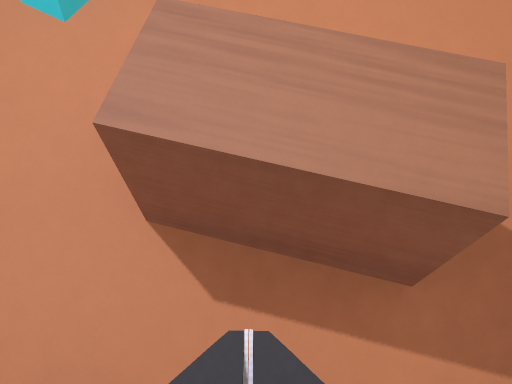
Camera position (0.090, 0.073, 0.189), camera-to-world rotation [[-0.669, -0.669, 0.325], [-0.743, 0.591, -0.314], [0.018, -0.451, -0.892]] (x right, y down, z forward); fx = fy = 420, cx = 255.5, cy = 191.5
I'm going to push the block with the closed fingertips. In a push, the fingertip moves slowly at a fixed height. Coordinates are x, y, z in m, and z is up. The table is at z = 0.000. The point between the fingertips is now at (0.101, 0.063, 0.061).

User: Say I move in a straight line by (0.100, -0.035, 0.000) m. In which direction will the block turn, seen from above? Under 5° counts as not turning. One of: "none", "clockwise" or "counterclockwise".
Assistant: clockwise
